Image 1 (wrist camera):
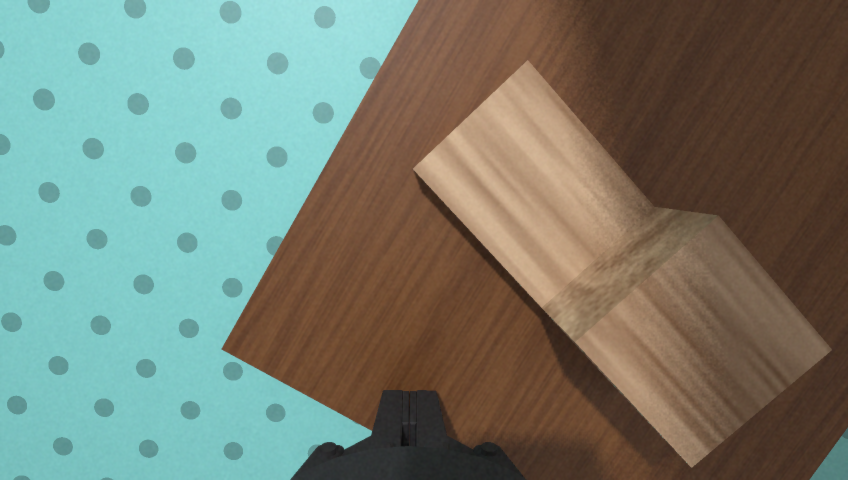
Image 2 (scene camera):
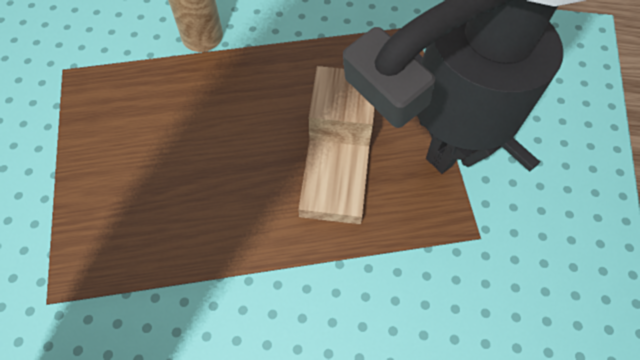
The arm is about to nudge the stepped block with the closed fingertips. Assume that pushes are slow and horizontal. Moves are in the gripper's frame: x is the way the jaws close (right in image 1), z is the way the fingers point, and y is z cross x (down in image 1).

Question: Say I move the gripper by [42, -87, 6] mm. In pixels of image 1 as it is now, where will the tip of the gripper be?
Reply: [536, 159]

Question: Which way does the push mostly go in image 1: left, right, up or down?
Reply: up

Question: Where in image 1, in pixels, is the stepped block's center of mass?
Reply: [621, 280]

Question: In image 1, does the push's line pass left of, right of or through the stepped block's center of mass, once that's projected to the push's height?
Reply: Left of it

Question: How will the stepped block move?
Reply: It slides, and turns clockwise by about 50° (seen from above).

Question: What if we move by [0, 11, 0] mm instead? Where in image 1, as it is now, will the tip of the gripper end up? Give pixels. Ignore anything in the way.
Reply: [409, 434]

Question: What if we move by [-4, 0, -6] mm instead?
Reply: [398, 416]

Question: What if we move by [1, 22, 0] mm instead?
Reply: [411, 461]
